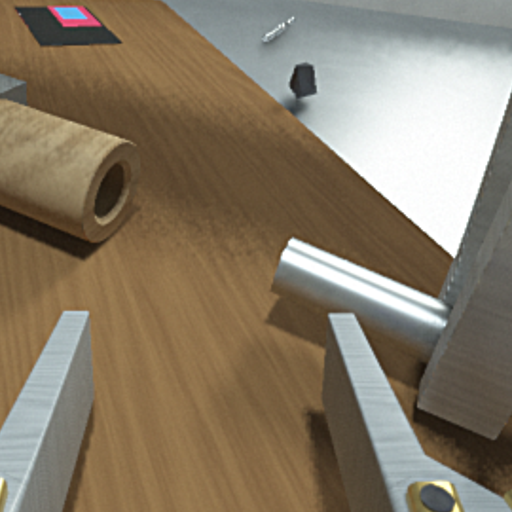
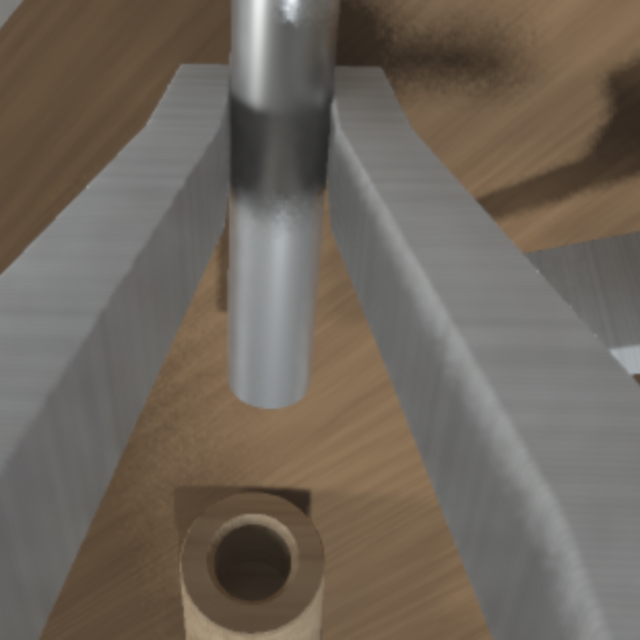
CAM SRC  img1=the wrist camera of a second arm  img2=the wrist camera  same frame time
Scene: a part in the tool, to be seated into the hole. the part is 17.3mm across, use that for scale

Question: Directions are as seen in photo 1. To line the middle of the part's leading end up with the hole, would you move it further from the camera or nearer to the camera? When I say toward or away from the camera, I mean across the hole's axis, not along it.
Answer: further
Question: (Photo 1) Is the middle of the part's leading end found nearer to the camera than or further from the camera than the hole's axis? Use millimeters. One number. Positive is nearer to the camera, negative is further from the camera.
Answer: +2.6
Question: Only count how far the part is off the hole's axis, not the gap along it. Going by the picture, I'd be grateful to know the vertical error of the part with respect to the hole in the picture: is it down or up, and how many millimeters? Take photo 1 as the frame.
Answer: Down, 2.7 mm
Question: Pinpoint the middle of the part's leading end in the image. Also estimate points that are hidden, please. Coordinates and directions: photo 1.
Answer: [282, 264]
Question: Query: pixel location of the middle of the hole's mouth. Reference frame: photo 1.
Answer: [113, 192]
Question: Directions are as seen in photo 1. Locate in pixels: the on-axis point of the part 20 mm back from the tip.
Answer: [347, 293]
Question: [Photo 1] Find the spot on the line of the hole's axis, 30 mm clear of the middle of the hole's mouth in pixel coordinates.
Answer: [193, 222]
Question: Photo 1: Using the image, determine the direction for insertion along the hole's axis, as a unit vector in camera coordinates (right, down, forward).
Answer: [-0.90, -0.30, 0.31]
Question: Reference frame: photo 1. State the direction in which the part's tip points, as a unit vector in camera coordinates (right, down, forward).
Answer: [-0.89, -0.35, 0.30]
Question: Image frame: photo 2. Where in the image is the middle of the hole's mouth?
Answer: [252, 556]
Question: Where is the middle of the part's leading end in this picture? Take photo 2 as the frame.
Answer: [269, 376]
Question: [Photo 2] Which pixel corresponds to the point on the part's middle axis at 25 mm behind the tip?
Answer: [273, 277]
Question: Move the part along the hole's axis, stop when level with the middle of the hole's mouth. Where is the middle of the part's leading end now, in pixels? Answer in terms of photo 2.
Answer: [267, 555]
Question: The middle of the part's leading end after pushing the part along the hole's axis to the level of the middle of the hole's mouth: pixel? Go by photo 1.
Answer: [107, 198]
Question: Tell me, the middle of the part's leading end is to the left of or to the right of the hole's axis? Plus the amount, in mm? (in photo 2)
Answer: 3.7 mm right
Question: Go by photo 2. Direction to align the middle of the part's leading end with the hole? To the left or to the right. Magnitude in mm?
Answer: 3.7 mm left
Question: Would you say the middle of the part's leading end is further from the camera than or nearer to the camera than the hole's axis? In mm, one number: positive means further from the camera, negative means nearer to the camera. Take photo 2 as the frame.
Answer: +0.4
